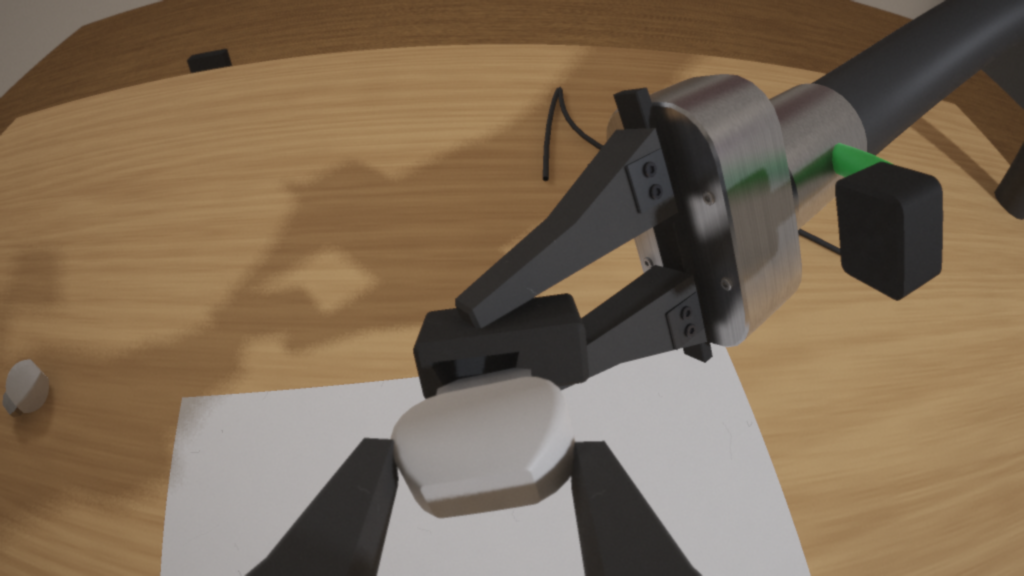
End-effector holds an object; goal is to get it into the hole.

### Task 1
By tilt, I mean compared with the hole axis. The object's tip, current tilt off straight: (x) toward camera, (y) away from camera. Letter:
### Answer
x

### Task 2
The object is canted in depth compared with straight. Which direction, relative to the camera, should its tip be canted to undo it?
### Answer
Away from the camera

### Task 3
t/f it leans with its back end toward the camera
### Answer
false

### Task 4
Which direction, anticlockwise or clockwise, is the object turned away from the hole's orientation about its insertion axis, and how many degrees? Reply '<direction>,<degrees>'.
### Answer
anticlockwise,7

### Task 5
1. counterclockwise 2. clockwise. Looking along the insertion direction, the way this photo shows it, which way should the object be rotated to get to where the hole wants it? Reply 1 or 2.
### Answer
2

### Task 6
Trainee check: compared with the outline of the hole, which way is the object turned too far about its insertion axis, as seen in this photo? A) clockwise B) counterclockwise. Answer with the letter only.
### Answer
B

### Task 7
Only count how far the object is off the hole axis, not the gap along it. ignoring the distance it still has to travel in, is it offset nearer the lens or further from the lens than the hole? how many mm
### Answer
nearer the lens, 1 mm

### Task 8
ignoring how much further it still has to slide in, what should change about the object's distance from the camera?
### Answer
make it farther

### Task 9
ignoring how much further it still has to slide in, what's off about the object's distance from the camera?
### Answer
it's too close

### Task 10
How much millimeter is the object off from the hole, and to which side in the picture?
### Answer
4 mm to the right
